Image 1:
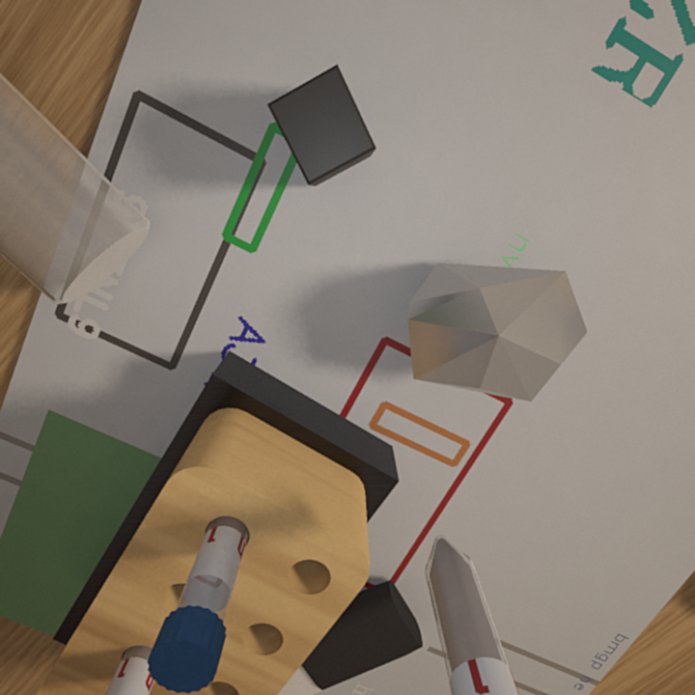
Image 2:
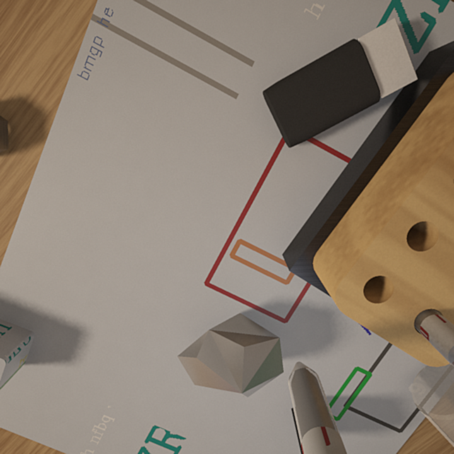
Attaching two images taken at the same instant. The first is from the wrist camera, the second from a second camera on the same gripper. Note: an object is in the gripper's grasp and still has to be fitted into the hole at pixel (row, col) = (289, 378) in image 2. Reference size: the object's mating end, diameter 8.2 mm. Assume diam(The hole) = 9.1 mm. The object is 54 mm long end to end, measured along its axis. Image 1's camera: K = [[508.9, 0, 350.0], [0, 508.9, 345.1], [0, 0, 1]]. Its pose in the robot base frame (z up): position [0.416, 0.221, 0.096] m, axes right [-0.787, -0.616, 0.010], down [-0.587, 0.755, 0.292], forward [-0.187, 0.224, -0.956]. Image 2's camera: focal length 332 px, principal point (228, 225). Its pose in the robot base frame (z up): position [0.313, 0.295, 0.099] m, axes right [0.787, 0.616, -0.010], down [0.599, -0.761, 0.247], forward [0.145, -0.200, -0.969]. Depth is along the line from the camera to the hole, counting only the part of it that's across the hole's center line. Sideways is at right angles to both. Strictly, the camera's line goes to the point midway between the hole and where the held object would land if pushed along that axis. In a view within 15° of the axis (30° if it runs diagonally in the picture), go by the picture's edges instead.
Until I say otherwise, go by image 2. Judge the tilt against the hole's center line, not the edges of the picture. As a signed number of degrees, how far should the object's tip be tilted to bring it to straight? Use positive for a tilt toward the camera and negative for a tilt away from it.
+3°
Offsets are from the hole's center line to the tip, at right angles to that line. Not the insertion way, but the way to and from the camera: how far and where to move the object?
2.5 mm closer to the camera
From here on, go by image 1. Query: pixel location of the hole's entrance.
(309, 577)
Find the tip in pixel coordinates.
(440, 539)
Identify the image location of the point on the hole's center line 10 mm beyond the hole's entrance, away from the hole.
(305, 614)
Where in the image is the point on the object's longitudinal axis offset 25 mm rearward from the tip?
(477, 668)
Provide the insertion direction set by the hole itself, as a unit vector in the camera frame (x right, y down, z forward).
[-0.01, -0.29, 0.96]
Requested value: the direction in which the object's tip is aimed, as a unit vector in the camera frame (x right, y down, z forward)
[-0.03, -0.34, 0.94]
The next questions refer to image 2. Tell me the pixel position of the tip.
(299, 364)
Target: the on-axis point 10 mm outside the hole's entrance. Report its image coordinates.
(394, 305)
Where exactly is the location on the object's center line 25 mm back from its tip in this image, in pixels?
(319, 437)
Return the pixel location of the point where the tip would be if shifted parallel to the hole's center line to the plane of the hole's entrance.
(292, 342)
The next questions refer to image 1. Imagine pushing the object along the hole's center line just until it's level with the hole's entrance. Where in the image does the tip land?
(430, 503)
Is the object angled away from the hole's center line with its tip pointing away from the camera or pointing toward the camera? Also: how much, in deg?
Toward, 3 degrees
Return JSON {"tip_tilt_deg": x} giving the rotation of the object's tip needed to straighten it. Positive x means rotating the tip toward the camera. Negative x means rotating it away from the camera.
{"tip_tilt_deg": -3}
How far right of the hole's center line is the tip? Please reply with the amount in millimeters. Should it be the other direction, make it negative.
26.1
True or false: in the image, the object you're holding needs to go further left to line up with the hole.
True
